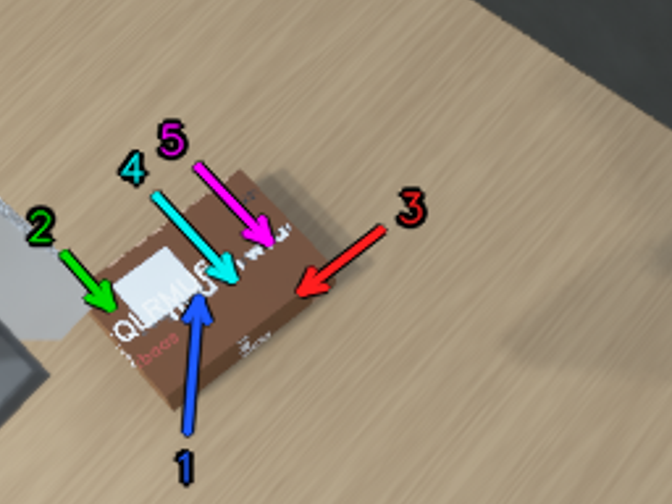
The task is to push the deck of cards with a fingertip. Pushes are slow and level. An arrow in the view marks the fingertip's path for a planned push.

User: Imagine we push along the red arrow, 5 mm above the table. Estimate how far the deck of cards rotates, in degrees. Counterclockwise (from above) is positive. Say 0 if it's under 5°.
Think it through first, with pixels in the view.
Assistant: The push goes from (381, 230) to (302, 291).
In the view, it goes mostly left.
The center of mass is at (207, 287).
The push's line passes below the center of mass.
Pushing left, below the center of mass, turns it clockwise.
Answer: -14
